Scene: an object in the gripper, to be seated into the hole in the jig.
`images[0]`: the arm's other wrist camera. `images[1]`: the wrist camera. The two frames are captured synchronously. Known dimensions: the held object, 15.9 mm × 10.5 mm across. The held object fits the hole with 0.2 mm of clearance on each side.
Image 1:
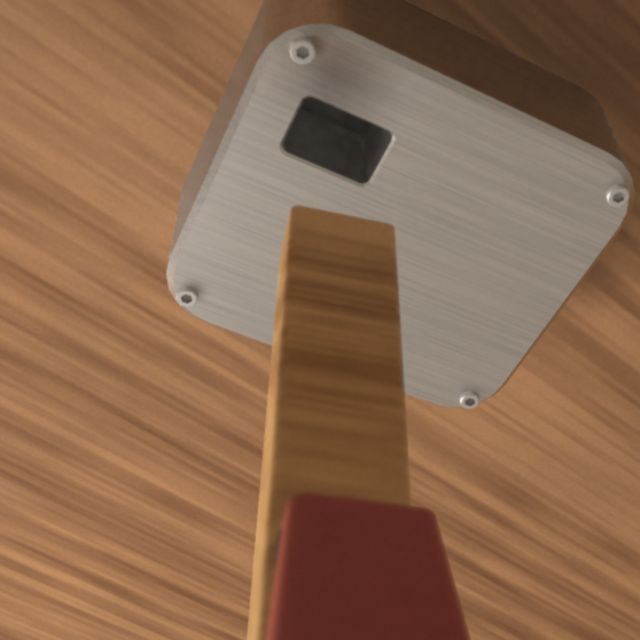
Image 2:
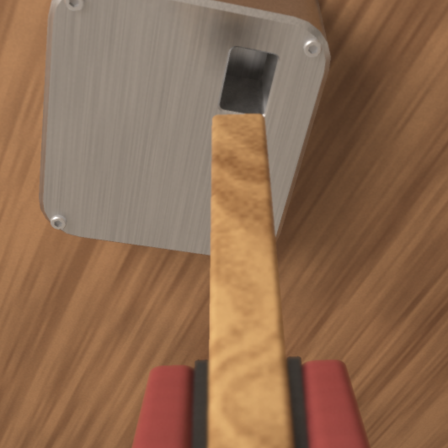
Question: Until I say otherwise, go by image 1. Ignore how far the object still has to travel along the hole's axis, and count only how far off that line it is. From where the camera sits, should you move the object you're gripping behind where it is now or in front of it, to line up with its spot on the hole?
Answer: In front
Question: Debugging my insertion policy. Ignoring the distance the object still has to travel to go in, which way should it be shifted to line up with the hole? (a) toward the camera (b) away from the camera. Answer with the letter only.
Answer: a
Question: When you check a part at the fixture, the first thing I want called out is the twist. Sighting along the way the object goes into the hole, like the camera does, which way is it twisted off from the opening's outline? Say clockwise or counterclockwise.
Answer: counterclockwise
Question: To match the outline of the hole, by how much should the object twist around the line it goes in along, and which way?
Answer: Clockwise, 13°.
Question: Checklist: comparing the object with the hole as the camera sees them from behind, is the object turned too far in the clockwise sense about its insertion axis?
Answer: No
